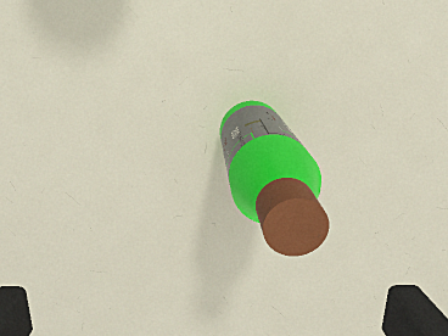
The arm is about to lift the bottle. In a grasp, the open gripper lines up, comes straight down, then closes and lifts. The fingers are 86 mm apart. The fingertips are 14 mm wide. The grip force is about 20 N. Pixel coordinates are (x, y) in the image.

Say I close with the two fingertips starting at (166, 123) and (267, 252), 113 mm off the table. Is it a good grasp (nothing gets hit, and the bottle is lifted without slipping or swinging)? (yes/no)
no
